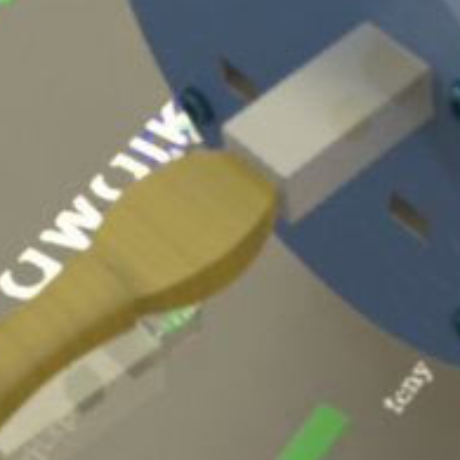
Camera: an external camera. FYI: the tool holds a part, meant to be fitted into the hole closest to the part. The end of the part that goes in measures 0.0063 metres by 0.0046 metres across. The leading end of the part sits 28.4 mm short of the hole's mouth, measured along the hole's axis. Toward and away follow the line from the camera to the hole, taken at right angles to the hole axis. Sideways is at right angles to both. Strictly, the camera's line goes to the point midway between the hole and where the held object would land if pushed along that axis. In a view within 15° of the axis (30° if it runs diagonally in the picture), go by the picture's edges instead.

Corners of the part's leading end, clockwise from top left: (168, 277), (201, 306), (203, 330), (170, 301)
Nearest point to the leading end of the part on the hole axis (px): (242, 351)
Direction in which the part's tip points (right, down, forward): [0.70, -0.46, 0.55]
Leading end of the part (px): (186, 303)
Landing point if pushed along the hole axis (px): (351, 175)
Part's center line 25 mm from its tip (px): (22, 420)
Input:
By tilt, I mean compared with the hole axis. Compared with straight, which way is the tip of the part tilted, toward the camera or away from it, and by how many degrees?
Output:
Away from the camera, 4°
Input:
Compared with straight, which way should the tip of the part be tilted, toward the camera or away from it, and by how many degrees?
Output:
Toward the camera, 4°
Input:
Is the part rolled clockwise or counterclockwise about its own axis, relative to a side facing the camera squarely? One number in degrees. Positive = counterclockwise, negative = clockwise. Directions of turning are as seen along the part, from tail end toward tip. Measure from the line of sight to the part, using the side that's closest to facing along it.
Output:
33
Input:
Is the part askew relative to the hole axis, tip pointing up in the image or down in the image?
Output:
Down
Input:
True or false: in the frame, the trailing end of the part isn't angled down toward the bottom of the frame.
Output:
True
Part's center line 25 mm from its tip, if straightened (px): (24, 429)
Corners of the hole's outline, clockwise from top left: (388, 188), (427, 219), (428, 244), (390, 214)
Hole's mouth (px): (408, 216)
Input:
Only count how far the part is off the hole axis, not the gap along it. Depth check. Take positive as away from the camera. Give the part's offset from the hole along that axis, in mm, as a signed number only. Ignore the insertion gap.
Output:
+6.3
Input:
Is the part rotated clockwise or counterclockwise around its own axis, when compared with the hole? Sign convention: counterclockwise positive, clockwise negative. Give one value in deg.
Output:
0
